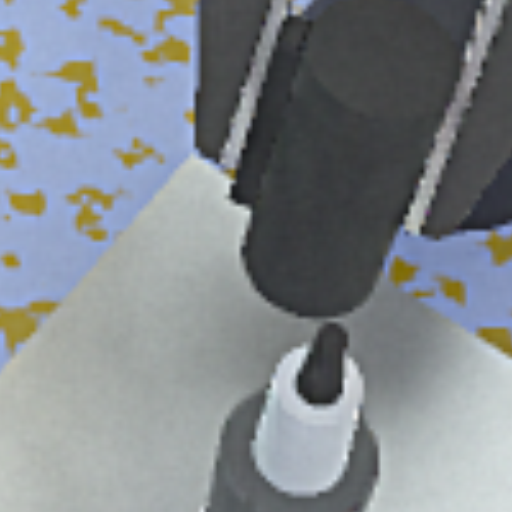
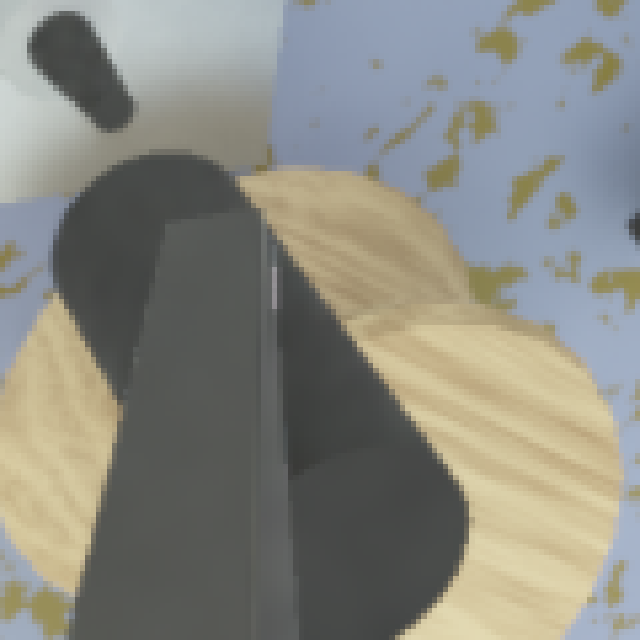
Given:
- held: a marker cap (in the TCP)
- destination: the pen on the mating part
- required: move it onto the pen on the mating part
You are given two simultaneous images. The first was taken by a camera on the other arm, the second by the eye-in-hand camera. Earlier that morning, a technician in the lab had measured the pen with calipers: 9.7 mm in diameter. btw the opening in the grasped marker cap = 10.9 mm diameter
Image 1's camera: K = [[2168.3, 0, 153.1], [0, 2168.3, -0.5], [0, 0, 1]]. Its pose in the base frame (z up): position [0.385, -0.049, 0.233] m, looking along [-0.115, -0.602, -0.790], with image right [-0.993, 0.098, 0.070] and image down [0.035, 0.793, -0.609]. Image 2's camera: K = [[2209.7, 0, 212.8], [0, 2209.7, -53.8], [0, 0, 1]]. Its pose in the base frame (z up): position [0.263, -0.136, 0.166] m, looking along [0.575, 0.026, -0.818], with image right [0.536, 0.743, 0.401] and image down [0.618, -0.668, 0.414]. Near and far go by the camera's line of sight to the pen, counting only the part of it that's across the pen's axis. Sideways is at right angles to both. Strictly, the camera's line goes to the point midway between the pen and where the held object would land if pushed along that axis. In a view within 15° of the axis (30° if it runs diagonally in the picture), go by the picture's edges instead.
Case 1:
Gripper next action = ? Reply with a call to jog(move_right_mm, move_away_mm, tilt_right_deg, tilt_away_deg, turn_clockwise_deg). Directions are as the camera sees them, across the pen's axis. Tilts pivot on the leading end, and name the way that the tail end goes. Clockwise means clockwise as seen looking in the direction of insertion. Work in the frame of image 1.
jog(3.8, -2.1, -3, -3, 0)
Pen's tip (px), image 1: (332, 336)
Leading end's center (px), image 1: (309, 260)
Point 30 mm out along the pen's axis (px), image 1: (381, 160)
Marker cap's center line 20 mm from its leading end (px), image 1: (356, 133)
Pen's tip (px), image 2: (114, 112)
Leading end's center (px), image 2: (150, 242)
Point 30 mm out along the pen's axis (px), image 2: (324, 387)
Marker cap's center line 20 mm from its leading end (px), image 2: (271, 431)
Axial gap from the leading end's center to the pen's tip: 8.6 mm
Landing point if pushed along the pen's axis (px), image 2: (100, 172)
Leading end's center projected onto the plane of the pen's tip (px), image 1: (298, 306)
